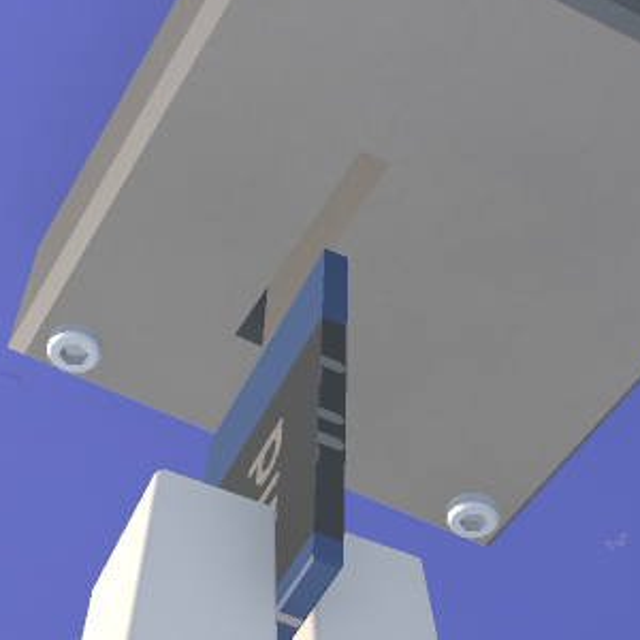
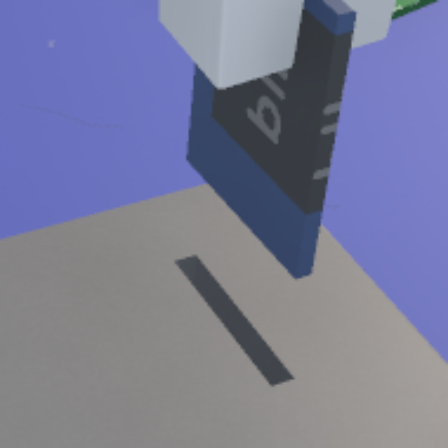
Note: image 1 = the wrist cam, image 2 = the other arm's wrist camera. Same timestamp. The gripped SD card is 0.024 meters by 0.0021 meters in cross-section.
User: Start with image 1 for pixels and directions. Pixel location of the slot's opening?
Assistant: [309, 253]

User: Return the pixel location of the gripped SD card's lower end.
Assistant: [275, 353]

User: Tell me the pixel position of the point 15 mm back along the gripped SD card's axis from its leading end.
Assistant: [264, 484]

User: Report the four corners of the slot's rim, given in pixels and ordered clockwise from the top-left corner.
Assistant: [361, 149], [391, 164], [262, 347], [234, 334]

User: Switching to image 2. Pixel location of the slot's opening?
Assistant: [232, 317]

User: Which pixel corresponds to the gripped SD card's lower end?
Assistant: [246, 216]

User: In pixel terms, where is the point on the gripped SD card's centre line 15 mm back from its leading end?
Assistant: [261, 102]

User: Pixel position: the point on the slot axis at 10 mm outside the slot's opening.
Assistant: [237, 249]

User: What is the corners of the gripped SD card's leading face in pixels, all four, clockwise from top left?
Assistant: [186, 161], [201, 156], [311, 275], [295, 281]

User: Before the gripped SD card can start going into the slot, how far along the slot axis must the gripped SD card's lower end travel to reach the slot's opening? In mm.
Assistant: 12.9 mm

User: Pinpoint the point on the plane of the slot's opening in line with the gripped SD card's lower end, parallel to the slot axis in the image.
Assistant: [239, 304]

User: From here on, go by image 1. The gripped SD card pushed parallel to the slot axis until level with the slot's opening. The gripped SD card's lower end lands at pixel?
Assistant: [282, 258]

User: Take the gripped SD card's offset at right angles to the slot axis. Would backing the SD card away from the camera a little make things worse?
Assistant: Yes

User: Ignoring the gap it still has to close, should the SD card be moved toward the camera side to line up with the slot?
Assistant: Yes

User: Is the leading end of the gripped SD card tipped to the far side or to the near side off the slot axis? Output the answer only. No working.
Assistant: far side

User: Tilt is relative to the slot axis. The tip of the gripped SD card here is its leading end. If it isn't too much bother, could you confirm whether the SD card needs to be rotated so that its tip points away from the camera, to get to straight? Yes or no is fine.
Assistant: No

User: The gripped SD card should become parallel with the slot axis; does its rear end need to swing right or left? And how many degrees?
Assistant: 0°

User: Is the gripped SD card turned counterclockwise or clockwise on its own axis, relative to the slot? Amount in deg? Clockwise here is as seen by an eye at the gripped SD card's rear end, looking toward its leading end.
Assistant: counterclockwise, 3°

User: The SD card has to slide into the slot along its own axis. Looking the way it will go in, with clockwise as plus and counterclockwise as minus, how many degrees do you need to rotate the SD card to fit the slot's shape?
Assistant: +3°

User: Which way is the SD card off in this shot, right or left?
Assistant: It's off to the left.
